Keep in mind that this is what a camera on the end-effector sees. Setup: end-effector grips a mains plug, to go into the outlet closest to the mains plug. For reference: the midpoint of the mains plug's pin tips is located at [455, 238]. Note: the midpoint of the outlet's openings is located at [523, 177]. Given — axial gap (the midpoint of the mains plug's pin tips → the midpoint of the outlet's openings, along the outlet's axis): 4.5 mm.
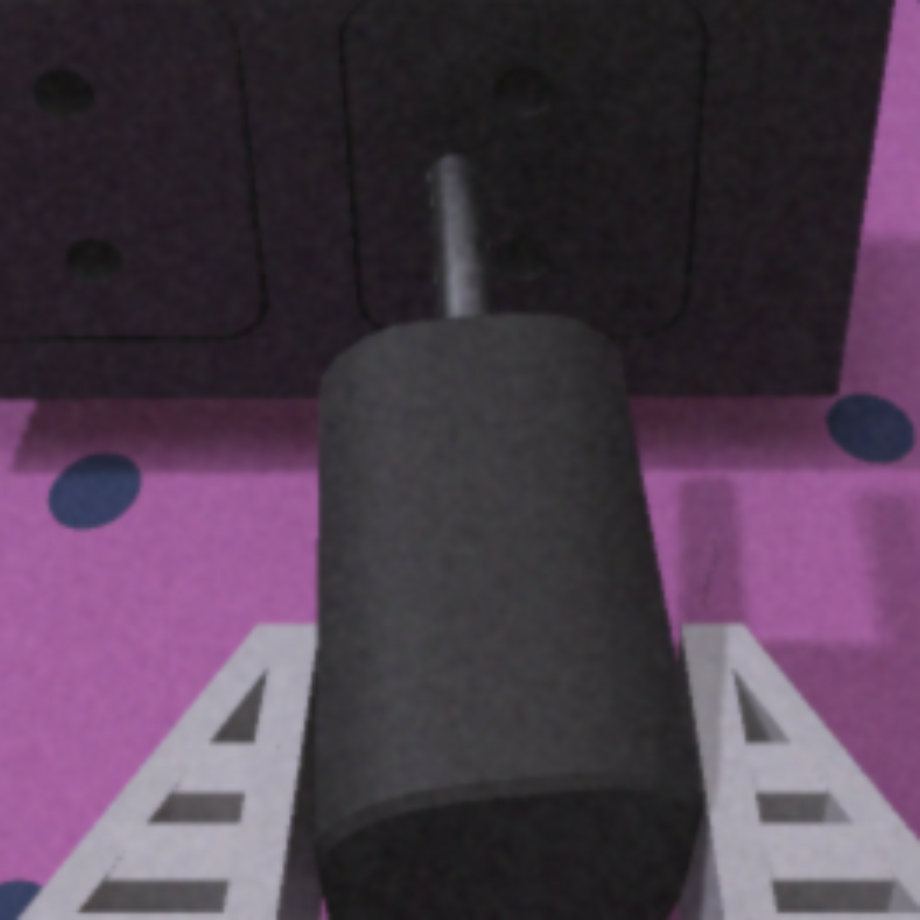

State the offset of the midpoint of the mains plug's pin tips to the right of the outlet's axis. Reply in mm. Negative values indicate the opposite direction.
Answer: -6.0

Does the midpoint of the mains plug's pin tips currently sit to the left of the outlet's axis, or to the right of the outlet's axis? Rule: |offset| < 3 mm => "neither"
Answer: left

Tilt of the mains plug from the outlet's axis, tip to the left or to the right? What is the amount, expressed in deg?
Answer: left, 6 deg

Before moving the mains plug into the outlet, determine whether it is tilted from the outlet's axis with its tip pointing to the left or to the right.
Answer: left

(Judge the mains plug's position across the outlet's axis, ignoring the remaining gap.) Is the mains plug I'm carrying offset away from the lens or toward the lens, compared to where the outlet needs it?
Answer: It's offset away from the lens.

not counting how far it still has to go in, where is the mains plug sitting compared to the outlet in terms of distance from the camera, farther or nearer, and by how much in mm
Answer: farther, 3.1 mm

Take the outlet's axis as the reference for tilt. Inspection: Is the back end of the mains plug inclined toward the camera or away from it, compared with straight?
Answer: The back end is inclined 11° away from the camera.

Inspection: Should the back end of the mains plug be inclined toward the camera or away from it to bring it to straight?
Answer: The back end should be inclined 11° toward the camera.
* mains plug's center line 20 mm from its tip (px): [473, 451]
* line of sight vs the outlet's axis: 39 deg
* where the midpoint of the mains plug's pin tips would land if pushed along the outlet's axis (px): [457, 204]
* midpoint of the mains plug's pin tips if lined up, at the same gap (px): [524, 210]
